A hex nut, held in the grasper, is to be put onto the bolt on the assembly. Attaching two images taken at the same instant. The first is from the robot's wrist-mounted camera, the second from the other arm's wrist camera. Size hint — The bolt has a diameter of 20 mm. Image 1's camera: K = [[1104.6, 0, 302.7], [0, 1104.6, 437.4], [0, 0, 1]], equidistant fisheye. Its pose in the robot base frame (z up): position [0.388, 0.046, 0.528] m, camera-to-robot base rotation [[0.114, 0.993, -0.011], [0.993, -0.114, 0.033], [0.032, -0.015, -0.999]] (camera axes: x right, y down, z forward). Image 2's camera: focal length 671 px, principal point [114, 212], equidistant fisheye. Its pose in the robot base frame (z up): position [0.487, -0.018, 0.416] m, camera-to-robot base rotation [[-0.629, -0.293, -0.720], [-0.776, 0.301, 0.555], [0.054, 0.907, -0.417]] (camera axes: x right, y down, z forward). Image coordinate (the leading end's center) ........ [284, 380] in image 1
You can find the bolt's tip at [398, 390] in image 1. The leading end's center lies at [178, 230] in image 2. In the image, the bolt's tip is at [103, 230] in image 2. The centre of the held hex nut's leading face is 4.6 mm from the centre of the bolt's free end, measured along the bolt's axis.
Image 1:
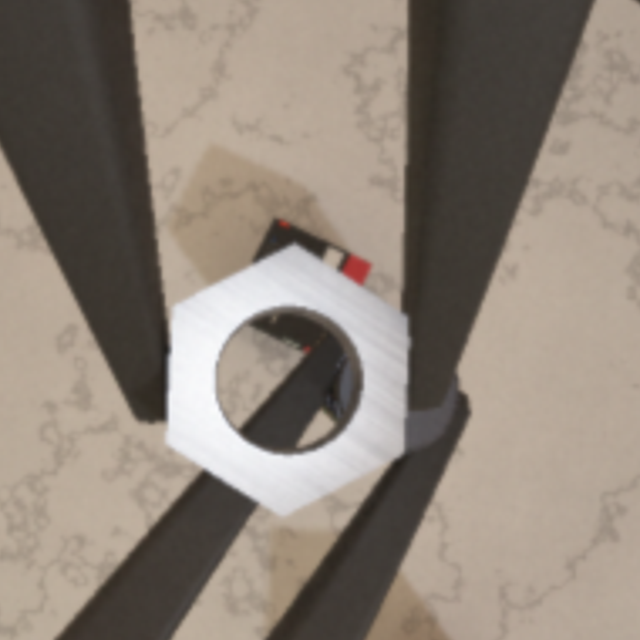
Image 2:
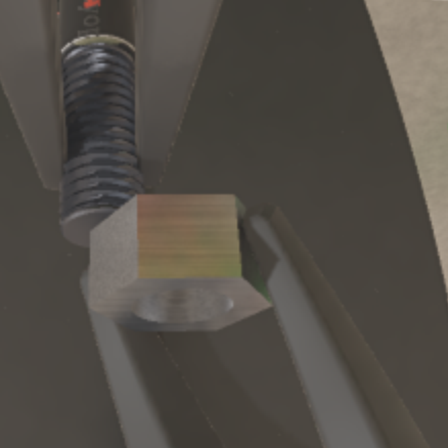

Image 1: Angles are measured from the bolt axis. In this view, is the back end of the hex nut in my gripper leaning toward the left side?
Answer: No
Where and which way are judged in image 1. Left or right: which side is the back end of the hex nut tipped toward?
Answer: Right
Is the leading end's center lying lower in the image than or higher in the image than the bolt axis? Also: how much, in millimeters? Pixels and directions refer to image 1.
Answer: 2 mm higher
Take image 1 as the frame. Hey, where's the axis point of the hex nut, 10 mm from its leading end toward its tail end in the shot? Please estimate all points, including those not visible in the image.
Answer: [286, 380]
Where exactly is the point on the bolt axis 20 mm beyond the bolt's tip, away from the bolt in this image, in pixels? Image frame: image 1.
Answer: [412, 392]
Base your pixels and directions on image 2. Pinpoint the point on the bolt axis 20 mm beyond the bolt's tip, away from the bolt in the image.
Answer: [106, 316]
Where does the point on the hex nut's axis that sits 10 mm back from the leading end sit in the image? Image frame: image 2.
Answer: [180, 274]
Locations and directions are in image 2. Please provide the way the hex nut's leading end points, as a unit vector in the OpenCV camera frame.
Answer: [0.00, -0.89, 0.46]
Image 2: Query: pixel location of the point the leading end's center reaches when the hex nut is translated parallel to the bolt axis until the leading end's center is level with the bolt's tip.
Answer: [176, 210]
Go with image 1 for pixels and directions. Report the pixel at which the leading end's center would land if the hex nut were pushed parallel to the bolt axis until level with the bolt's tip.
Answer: [284, 380]
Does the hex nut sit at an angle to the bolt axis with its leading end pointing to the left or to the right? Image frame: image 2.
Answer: Right
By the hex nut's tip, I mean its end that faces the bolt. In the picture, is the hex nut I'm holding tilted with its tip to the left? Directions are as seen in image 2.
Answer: No
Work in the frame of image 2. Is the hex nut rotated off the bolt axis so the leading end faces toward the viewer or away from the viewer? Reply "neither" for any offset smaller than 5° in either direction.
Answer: neither
